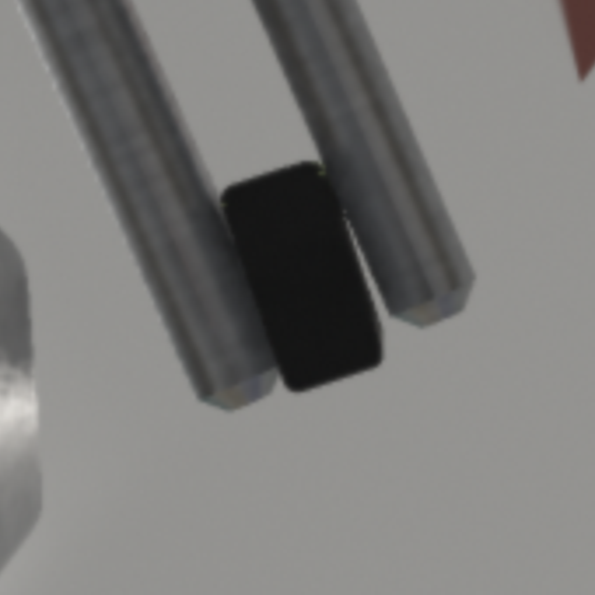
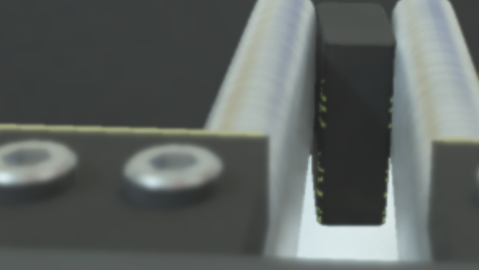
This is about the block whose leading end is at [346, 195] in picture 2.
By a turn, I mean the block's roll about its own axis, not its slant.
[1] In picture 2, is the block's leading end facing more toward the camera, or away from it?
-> Away
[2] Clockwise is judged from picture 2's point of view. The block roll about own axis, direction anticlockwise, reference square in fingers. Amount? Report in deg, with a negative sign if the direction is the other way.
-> 5
